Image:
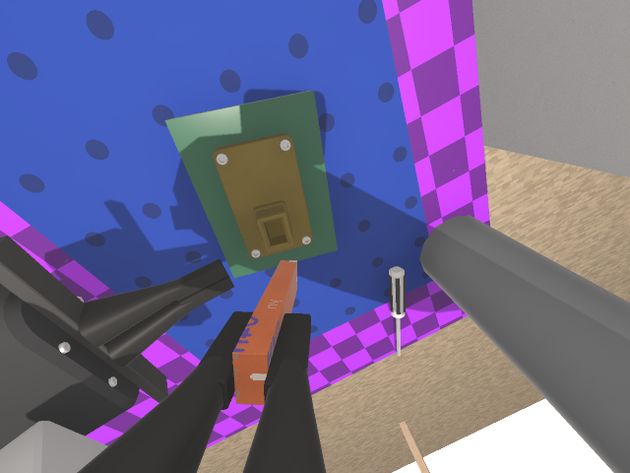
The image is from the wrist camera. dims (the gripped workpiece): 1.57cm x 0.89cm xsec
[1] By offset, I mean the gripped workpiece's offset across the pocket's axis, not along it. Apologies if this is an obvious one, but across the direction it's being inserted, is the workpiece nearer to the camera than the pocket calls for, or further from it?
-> further

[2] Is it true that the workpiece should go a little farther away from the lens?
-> No

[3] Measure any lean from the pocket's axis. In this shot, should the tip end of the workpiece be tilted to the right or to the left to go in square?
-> It should be tilted to the left.

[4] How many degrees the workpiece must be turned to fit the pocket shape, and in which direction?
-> 12° counterclockwise

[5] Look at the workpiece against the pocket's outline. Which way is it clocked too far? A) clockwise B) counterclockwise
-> A

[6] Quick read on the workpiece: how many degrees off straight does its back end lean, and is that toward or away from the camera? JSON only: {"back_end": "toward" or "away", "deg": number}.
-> {"back_end": "toward", "deg": 18}

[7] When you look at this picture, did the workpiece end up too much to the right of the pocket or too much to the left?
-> right

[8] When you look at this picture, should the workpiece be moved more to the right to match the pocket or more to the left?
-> left

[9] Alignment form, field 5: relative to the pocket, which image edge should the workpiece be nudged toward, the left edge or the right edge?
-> Left edge
